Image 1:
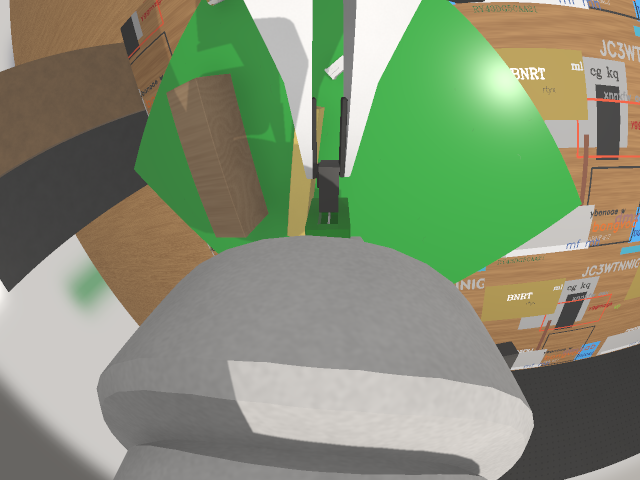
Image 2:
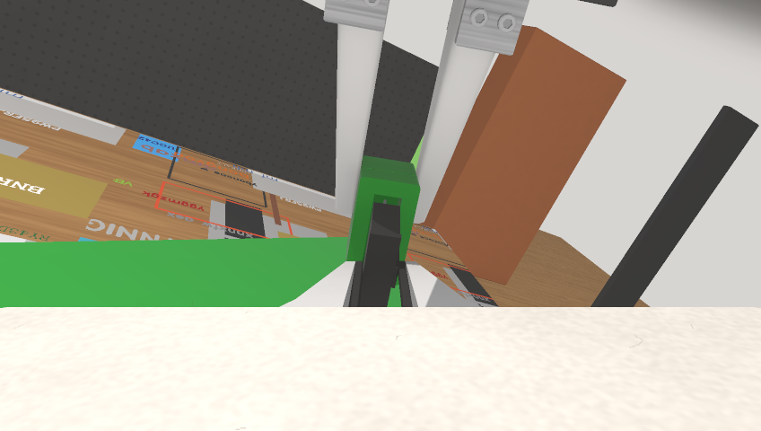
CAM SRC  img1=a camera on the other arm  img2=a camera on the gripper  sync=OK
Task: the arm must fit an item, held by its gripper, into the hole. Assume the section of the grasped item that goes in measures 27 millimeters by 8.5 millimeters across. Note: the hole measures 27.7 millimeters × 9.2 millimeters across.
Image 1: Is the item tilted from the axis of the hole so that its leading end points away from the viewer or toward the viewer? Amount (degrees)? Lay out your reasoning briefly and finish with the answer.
Leading end at (328, 204)
20 mm back along its center line: (329, 163)
If it were straight, that would be at (327, 164)
The difference has a component of 1.2 px away from the viewer
At about 0.51 px/mm, that's 1.2 / 0.51 = 2.4 mm
Its rear end leans asin(2.4 / 20) = 7° that way, so its leading end points toward the viewer
Answer: 7 degrees toward

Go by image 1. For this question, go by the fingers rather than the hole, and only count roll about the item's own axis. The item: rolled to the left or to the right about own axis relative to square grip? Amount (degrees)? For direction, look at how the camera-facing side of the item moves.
9 degrees left

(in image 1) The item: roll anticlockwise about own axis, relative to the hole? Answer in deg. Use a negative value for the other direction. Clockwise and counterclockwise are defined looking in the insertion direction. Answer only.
+1

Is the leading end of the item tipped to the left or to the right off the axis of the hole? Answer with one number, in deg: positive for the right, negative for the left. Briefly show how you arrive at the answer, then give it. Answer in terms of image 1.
Leading end at (328, 204)
20 mm back along its center line: (329, 163)
If it were straight, that would be at (327, 164)
The difference has a component of 2.0 px to the right
At about 2.16 px/mm, that's 2.0 / 2.16 = 0.9 mm
Its rear end leans asin(0.9 / 20) = 3° that way, so its leading end points to the left
Answer: -3

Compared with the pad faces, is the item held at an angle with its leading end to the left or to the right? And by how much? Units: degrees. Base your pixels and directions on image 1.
2 degrees left
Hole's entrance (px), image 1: (328, 211)
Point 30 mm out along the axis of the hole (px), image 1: (326, 151)
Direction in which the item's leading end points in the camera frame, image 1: [0.00, 0.92, 0.39]
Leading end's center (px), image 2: (380, 238)
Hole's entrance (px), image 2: (380, 233)
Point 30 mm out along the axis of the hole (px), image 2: (383, 280)
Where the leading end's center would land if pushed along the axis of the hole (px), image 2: (380, 233)
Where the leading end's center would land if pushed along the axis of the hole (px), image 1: (329, 211)
